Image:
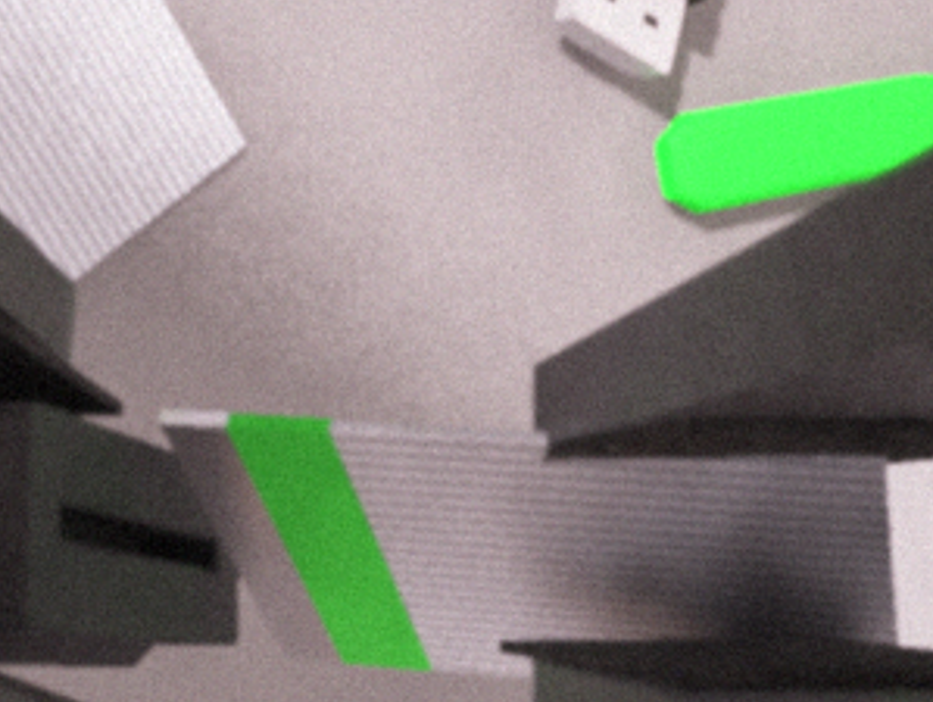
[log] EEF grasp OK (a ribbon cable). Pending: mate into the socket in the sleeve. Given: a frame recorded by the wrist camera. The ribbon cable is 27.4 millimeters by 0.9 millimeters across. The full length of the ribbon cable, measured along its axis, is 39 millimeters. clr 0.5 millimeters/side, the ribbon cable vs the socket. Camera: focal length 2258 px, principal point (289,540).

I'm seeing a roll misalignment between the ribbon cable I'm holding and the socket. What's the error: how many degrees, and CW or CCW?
27° CW

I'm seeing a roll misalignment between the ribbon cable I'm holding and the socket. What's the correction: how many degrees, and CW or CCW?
27° CCW

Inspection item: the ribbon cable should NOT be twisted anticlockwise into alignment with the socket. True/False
False

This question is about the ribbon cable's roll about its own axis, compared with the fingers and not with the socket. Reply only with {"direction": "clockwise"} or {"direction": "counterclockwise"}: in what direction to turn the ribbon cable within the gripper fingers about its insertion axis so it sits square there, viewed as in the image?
{"direction": "counterclockwise"}

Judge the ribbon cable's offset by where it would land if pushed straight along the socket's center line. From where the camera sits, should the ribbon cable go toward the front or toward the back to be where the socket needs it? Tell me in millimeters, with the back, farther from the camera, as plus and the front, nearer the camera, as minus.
-11.0 mm

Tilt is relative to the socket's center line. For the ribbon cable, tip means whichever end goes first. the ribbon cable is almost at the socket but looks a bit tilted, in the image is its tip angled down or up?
its tip is angled up.

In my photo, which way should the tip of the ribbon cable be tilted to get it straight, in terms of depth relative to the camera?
Toward the camera

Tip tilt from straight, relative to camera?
5° away from the camera.

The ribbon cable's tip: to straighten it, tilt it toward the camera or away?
Toward, by 5°.
